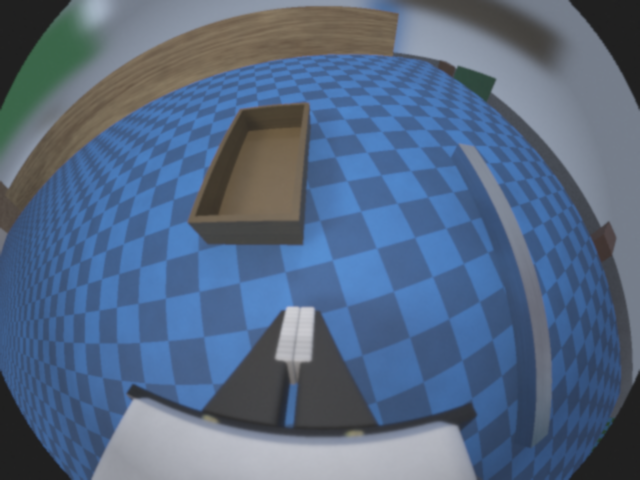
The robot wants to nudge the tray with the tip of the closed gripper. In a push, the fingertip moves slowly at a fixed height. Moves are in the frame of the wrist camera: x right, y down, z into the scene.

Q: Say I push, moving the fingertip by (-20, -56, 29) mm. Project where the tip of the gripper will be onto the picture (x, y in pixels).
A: (271, 208)

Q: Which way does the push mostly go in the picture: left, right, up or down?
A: up

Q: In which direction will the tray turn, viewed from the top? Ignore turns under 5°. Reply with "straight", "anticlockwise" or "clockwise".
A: straight

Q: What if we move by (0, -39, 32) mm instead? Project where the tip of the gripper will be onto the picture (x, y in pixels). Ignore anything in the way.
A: (305, 237)

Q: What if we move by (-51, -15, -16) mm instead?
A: (184, 292)

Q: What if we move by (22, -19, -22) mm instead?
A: (358, 293)
